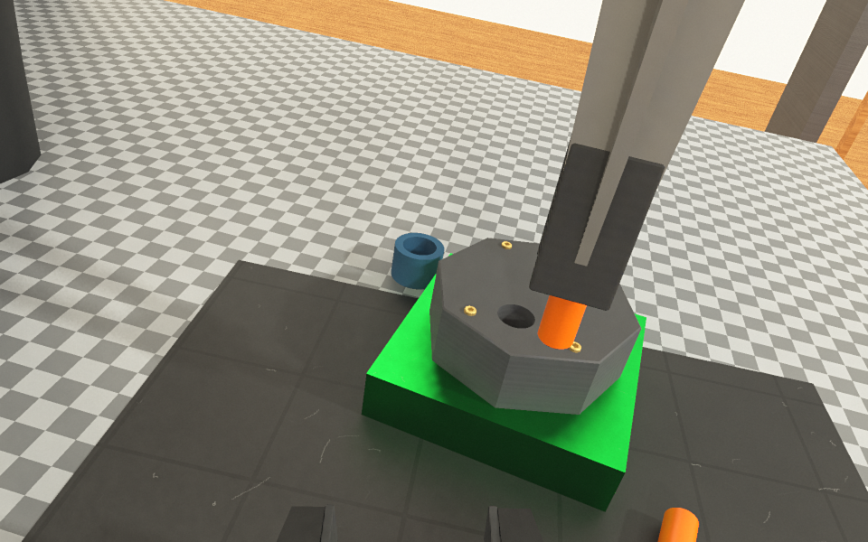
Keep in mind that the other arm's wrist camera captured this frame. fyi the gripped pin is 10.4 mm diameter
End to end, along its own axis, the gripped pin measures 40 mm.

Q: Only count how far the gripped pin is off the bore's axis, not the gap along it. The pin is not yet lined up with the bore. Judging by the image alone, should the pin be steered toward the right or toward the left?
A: Toward the left

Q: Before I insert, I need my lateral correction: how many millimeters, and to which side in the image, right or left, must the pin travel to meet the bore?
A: 13.2 mm, left

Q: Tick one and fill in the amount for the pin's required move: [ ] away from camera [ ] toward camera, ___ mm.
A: Away from camera, 24.6 mm
